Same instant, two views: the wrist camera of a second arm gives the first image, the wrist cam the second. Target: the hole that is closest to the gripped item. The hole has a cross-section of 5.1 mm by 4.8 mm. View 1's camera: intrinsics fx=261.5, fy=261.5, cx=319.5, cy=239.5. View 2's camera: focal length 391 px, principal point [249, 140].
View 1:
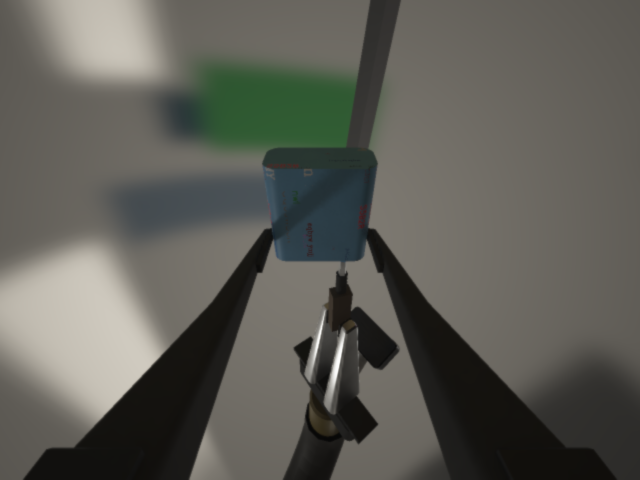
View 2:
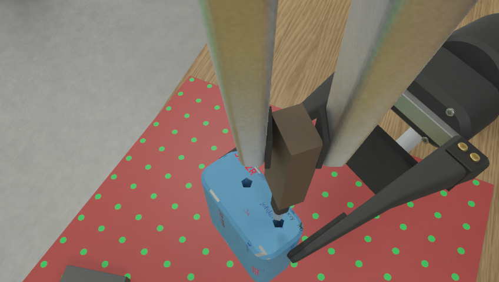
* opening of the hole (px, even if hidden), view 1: [345, 252]
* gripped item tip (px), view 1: [343, 259]
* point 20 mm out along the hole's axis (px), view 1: [343, 275]
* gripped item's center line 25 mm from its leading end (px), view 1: [341, 287]
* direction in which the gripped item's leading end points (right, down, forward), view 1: [-0.01, -0.77, -0.64]
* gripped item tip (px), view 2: [277, 215]
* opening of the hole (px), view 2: [278, 222]
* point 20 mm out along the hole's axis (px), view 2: [282, 205]
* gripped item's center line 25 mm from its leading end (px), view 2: [282, 192]
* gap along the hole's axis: 6 mm
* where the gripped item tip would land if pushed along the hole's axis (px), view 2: [276, 220]
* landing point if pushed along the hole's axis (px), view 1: [343, 252]

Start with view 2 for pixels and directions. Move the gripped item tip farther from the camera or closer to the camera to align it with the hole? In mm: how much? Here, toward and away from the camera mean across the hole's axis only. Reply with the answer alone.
1 mm closer

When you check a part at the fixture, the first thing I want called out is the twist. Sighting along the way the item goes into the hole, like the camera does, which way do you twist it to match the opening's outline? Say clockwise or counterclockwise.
counterclockwise

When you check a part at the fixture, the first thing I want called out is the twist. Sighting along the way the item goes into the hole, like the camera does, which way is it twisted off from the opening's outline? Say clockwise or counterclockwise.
clockwise

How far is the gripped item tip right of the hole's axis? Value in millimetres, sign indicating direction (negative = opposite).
-1
